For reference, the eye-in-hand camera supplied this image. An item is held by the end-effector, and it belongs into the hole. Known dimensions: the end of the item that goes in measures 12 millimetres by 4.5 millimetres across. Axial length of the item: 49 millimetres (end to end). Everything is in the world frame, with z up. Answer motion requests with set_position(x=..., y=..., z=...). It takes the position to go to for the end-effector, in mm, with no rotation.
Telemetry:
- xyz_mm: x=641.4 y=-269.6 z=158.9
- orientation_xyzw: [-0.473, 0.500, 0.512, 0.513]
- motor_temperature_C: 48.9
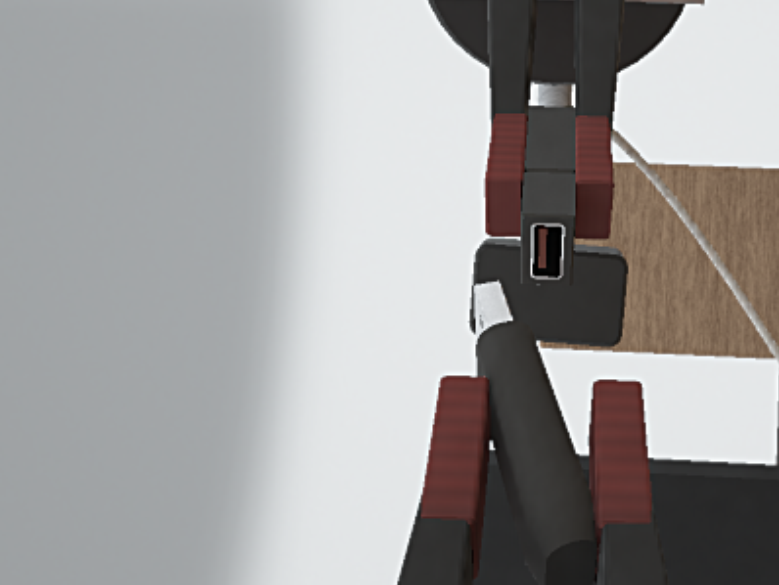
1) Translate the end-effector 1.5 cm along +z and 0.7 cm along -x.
set_position(x=634.4, y=-269.6, z=173.9)
